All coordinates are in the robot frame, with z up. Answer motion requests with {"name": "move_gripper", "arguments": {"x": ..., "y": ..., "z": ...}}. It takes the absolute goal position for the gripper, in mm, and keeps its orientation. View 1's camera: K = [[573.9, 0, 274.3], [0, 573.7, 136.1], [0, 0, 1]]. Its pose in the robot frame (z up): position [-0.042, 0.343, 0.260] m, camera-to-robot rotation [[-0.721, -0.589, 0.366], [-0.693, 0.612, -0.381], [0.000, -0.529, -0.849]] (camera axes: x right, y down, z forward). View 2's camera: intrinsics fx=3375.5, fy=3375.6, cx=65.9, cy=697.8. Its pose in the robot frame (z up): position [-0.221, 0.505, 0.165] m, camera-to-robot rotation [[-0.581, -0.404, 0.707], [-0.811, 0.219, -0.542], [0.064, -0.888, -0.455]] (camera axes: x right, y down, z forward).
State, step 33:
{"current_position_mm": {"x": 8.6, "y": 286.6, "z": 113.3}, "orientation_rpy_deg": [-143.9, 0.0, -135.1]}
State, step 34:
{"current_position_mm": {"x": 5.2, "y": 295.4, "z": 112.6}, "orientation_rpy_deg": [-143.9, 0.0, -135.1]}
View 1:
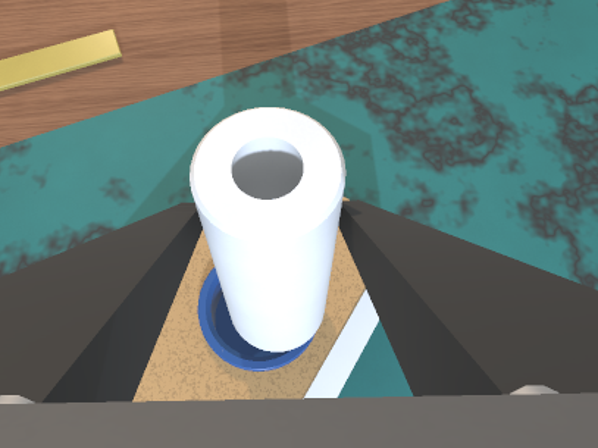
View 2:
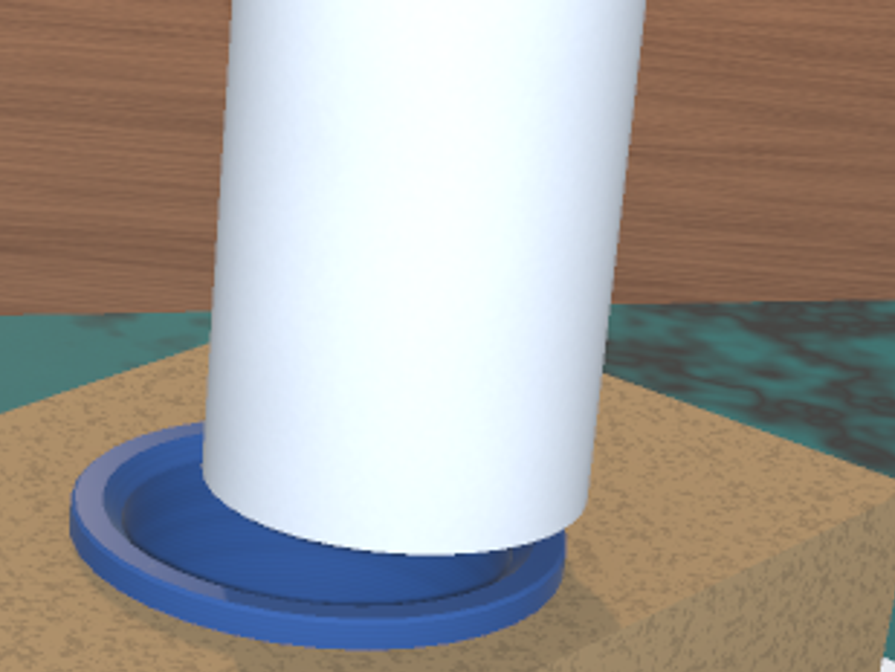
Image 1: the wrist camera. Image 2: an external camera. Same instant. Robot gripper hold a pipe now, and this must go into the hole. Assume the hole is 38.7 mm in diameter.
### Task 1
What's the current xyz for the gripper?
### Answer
{"x": 5.2, "y": 295.4, "z": 112.6}

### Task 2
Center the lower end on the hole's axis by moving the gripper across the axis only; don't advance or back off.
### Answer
{"name": "move_gripper", "arguments": {"x": 10.4, "y": 300.0, "z": 112.6}}

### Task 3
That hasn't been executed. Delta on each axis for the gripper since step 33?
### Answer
{"x": -3.4, "y": 8.8, "z": -0.7}
